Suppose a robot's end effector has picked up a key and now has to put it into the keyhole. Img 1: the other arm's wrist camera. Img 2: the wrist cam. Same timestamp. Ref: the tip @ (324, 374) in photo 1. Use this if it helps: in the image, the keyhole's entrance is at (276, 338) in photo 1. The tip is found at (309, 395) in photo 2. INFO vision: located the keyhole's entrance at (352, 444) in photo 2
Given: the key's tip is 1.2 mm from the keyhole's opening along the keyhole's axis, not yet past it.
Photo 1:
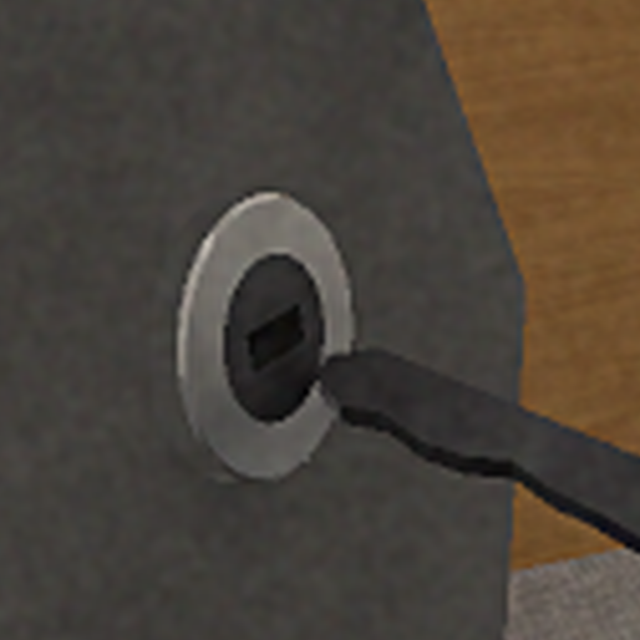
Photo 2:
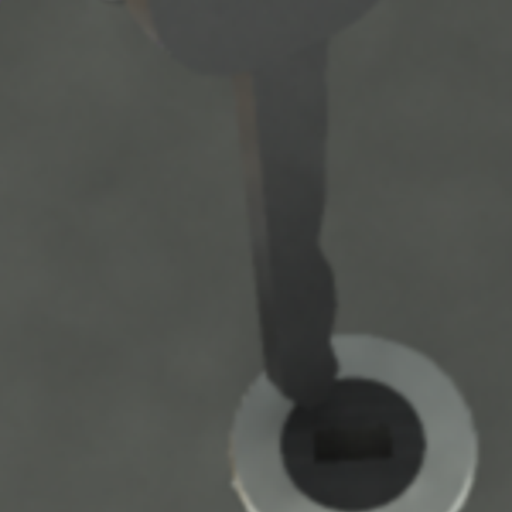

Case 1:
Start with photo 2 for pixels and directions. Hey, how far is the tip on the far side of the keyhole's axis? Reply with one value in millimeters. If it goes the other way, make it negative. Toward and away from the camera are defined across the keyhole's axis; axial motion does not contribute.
+4.0
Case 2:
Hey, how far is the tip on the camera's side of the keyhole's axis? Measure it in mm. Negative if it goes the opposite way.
-4.0
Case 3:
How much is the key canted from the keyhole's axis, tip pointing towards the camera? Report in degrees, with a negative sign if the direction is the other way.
+19
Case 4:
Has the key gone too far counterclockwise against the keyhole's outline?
Yes
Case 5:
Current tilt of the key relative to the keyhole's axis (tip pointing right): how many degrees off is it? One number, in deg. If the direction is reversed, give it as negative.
+1
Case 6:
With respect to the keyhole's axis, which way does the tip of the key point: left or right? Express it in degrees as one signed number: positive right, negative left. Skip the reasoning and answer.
+1
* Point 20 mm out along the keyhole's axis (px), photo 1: (522, 352)
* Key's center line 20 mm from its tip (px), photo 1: (561, 476)
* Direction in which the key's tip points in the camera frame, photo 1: [-0.89, -0.34, 0.30]
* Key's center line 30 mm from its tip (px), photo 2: (284, 82)
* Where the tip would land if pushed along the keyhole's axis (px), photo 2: (309, 401)
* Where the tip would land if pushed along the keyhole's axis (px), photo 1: (311, 373)
